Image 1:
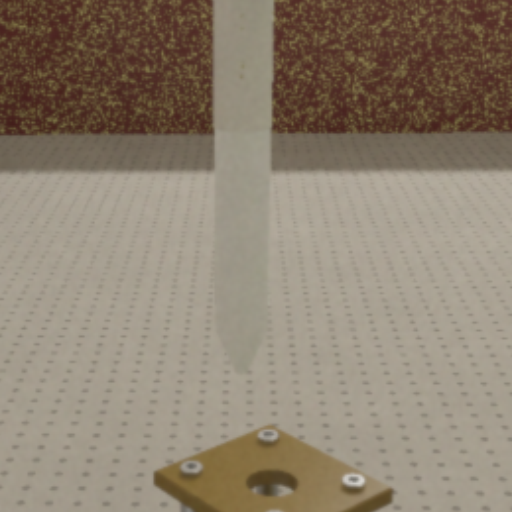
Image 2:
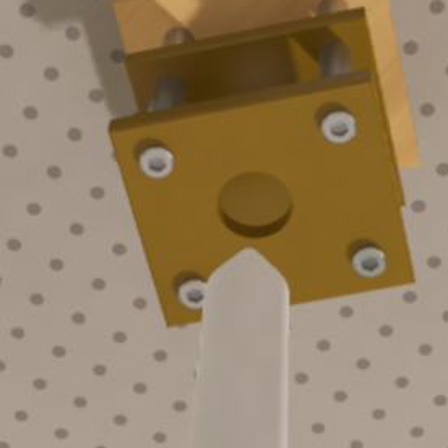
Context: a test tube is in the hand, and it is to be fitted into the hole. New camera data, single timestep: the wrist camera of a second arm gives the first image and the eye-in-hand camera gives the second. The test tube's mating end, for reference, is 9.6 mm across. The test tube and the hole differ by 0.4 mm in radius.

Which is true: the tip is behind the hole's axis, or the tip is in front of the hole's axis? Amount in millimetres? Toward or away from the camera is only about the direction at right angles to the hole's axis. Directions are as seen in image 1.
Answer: in front, 3.5 mm
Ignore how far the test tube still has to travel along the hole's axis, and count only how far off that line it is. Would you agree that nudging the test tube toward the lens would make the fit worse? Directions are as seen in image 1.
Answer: Yes
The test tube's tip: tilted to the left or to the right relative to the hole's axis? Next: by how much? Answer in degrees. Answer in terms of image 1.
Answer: 0°
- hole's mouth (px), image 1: (272, 482)
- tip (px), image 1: (241, 371)
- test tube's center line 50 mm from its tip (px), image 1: (242, 100)
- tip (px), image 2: (249, 256)
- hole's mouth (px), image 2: (254, 205)
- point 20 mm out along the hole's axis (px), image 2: (250, 282)
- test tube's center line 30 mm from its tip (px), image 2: (240, 406)
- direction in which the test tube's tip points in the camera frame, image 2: [0.01, -0.46, 0.89]
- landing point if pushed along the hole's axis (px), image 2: (254, 158)
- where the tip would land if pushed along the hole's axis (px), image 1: (240, 491)
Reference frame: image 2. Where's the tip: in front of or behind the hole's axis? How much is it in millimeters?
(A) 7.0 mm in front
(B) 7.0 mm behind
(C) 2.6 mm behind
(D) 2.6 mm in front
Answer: A
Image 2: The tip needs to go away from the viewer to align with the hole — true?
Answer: yes
